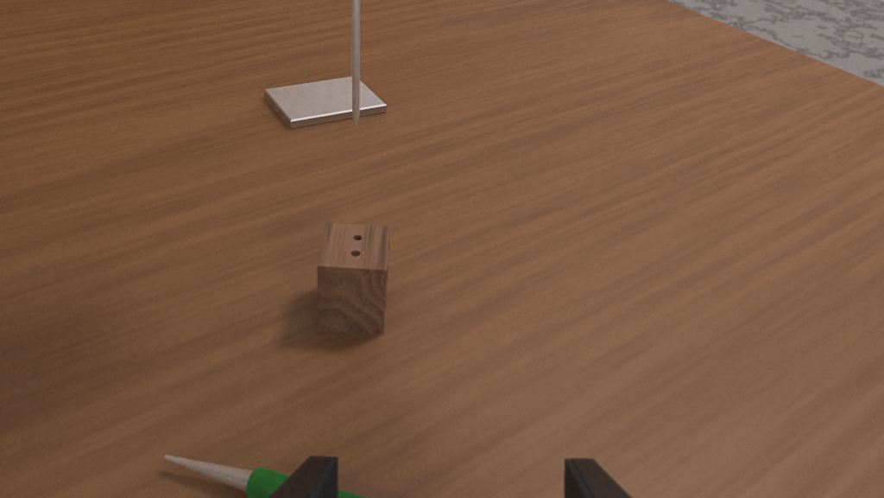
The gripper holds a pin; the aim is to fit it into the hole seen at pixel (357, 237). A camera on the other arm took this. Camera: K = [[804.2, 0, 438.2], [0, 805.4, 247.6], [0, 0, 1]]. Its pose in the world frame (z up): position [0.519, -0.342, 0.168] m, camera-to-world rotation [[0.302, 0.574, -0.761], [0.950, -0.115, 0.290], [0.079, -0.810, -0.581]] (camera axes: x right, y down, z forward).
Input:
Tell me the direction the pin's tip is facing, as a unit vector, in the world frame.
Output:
[0.10, 0.00, -1.00]
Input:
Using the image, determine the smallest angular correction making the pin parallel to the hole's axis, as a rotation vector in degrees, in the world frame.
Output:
[0, 6, 0]
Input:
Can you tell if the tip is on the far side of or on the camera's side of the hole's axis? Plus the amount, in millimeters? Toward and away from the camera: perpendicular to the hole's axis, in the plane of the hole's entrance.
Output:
6.8 mm to the far side
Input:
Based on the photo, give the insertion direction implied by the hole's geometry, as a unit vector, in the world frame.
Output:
[0.00, 0.00, -1.00]
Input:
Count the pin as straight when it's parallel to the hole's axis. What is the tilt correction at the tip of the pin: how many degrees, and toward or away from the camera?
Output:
6° away from the camera
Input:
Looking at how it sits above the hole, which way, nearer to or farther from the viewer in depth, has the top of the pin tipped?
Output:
Away from the viewer
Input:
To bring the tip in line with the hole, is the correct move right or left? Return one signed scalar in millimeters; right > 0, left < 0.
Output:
1.3
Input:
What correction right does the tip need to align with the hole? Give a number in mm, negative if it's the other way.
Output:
1.3
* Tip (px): (355, 125)
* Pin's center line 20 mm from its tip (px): (355, 57)
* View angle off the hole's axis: 55°
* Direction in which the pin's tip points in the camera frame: [-0.05, 0.86, 0.50]
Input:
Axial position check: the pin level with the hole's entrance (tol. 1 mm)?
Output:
No
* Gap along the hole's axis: 34.8 mm
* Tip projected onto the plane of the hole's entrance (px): (353, 225)
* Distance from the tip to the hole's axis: 6.9 mm
